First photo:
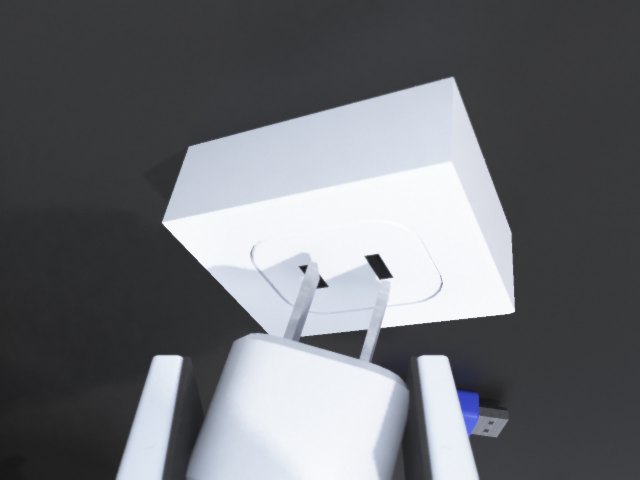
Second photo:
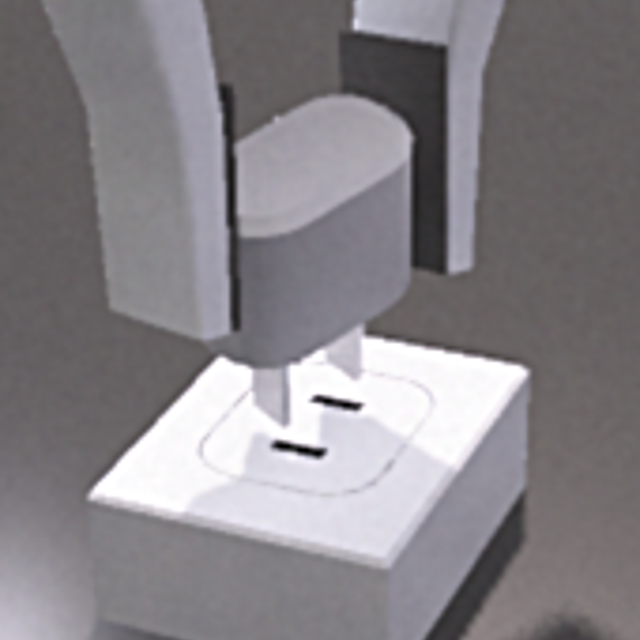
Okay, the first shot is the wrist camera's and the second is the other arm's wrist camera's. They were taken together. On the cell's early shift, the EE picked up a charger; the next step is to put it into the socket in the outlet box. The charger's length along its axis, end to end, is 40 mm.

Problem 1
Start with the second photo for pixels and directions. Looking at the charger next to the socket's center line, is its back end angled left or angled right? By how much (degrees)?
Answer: 0.4 deg left

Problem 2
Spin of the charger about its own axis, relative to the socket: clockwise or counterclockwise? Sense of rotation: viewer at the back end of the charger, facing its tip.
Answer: clockwise

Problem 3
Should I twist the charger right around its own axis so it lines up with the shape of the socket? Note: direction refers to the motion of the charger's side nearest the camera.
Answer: yes

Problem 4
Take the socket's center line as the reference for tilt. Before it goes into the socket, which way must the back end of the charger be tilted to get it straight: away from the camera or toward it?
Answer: The back end must be tilted 14.4° away from the camera.

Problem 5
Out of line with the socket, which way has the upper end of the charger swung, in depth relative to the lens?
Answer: Toward the lens

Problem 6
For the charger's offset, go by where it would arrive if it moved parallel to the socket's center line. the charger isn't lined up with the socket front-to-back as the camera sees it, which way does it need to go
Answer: forward, toward the camera

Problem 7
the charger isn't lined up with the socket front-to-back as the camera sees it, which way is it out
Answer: back, away from the camera

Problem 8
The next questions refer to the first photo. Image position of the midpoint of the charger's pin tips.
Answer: [350, 277]

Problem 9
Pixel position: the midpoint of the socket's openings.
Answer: [345, 272]

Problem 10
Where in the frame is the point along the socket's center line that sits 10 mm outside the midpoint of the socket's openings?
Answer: [339, 320]

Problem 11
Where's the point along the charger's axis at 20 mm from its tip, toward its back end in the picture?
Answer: [315, 388]

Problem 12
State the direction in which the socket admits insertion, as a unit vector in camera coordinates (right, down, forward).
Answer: [0.13, -0.79, 0.60]

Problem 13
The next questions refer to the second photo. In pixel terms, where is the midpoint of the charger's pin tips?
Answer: [308, 393]

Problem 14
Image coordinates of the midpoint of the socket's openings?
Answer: [318, 425]

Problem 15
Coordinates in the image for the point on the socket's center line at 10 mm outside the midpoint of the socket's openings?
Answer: [316, 359]

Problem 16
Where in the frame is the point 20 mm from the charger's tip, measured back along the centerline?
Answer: [304, 281]

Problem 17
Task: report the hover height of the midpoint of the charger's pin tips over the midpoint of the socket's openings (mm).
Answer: 3.1

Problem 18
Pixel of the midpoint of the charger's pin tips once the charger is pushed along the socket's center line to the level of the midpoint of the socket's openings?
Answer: [308, 413]

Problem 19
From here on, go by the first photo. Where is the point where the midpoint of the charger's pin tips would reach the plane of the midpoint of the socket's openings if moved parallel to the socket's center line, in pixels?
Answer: [352, 262]
